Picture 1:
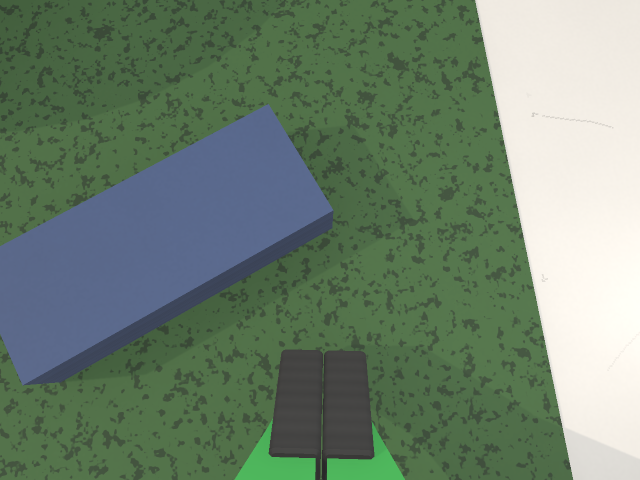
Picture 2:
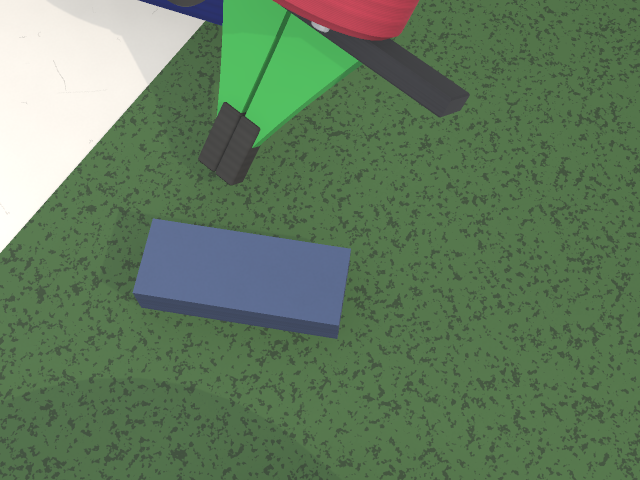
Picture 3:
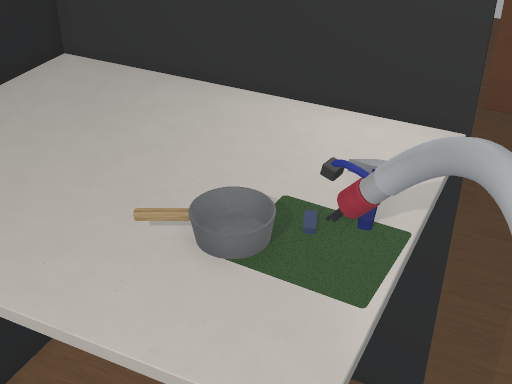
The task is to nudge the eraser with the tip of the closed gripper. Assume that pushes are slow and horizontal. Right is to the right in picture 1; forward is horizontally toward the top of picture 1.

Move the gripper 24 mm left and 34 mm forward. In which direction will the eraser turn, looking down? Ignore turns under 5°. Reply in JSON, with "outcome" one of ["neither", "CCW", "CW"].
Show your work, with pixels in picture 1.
The push goes from (323, 364) to (200, 185).
In picture 1, it goes mostly up.
The center of mass is at (163, 244).
The push's line passes right of the center of mass.
Pushing up, right of the center of mass, turns it counterclockwise.
Answer: {"outcome": "CCW"}

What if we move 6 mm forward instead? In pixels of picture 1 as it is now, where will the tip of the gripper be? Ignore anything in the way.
(323, 332)

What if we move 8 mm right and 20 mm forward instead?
(368, 255)
